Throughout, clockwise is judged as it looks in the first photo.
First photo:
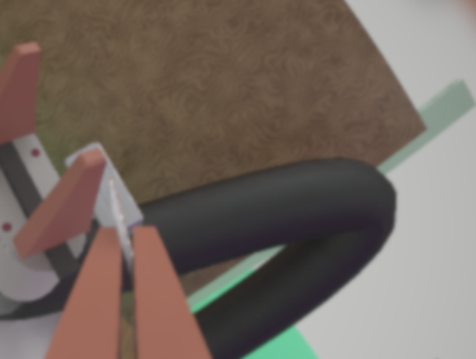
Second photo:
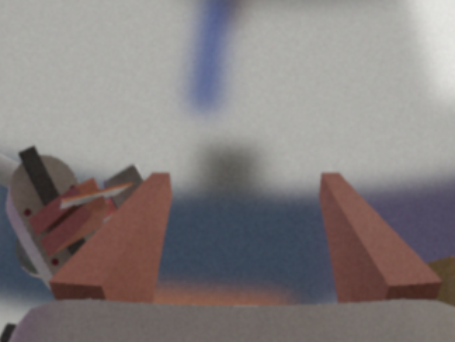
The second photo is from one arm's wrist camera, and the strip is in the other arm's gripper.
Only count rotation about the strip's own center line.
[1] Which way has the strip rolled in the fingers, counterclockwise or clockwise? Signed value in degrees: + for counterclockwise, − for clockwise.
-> +14

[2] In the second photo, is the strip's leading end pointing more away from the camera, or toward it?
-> Toward

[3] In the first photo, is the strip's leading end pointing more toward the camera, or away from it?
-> Away
